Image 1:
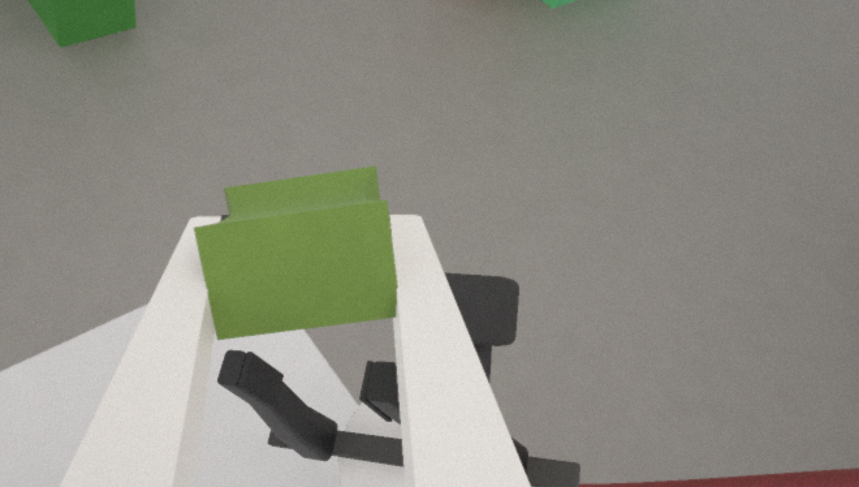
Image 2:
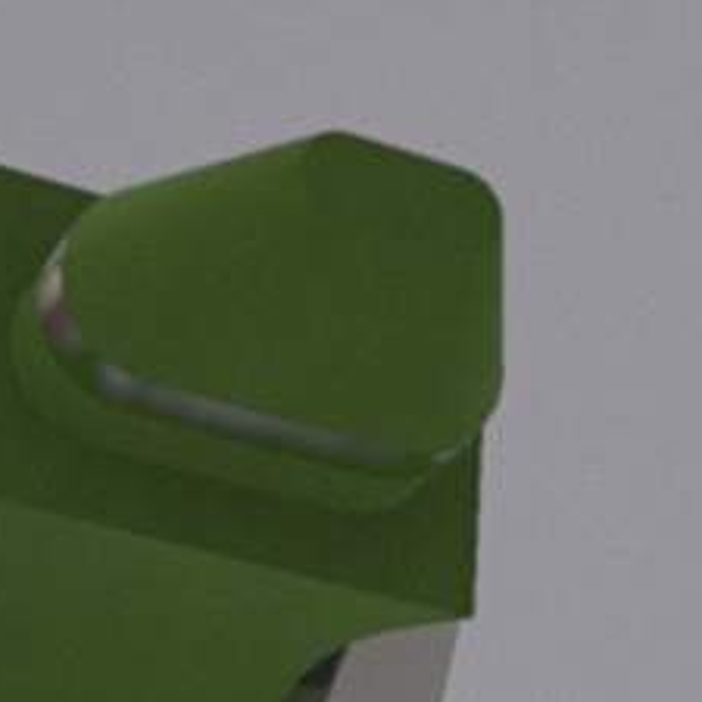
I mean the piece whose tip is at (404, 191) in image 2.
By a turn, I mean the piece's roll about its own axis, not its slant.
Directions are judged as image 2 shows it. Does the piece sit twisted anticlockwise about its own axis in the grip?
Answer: no

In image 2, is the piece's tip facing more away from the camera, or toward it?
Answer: toward
